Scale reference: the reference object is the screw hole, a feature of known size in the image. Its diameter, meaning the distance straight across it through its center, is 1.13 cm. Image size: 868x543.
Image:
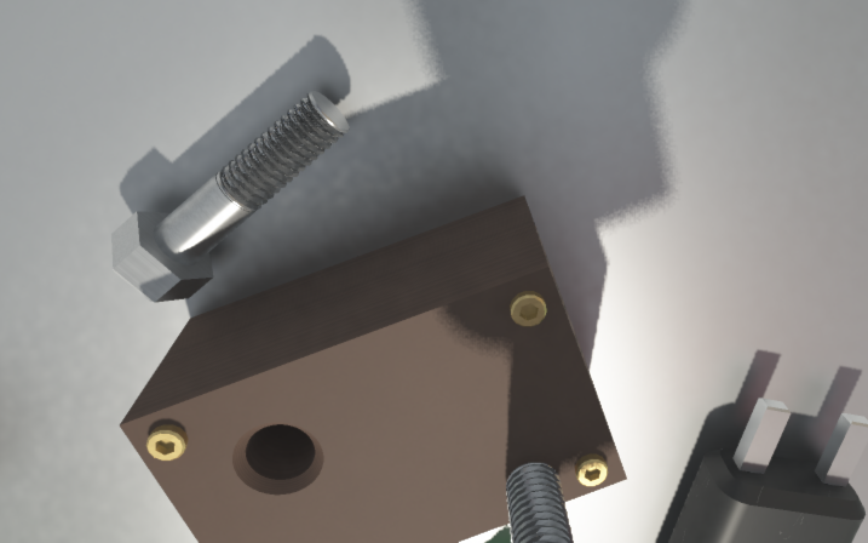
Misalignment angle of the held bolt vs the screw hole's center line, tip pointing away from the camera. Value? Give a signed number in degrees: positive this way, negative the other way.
2
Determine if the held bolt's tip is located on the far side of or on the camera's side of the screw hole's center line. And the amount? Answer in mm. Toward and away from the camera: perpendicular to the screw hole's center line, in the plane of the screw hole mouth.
far side, 4.7 mm
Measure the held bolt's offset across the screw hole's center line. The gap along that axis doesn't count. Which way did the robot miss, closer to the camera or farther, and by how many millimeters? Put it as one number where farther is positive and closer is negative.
+4.7 mm
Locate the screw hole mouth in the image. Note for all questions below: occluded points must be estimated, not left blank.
(278, 459)
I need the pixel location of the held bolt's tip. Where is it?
(532, 483)
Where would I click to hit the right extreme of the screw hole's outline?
(313, 459)
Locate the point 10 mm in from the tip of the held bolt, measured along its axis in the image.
(539, 526)
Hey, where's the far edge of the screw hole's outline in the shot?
(278, 486)
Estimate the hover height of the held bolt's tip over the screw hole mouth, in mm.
1.2 mm
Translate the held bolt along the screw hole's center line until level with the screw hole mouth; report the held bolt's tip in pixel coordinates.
(532, 479)
